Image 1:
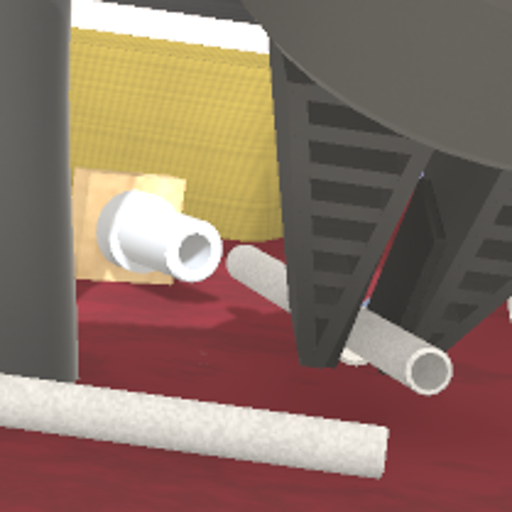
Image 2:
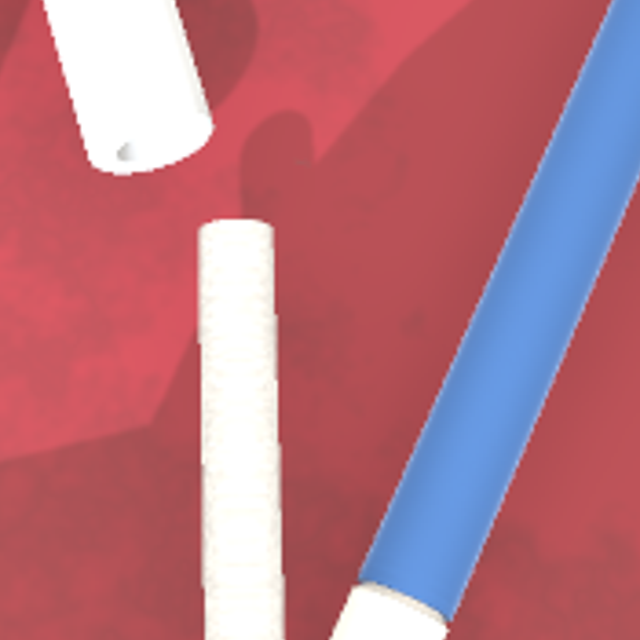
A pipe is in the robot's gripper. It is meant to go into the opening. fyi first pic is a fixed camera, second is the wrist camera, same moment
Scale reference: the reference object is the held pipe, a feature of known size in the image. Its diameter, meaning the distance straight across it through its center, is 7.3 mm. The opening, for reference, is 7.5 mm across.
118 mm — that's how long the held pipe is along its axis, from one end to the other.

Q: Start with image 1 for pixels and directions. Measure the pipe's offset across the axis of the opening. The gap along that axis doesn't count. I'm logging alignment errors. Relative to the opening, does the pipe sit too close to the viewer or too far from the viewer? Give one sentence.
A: It sits too far from the viewer.

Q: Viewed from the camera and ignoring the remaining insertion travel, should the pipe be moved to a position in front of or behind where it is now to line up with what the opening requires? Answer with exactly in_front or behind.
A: in_front

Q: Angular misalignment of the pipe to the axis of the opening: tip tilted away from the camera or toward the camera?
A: away
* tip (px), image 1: x=244, y=262
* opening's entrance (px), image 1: x=195, y=251
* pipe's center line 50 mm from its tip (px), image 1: x=310, y=301
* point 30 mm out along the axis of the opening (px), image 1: x=267, y=277
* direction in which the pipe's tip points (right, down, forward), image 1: [-0.17, -0.13, 0.98]
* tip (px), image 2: x=235, y=231
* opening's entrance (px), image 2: x=152, y=146
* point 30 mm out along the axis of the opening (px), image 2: x=237, y=428
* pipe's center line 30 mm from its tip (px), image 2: x=242, y=535
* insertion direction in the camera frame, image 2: [-0.29, -0.92, 0.25]
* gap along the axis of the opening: 0.0110 m
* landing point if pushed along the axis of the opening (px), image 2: x=204, y=131
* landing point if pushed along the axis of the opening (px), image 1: x=218, y=253

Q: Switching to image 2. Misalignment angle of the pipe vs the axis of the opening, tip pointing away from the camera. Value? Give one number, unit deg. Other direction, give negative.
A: 1.2
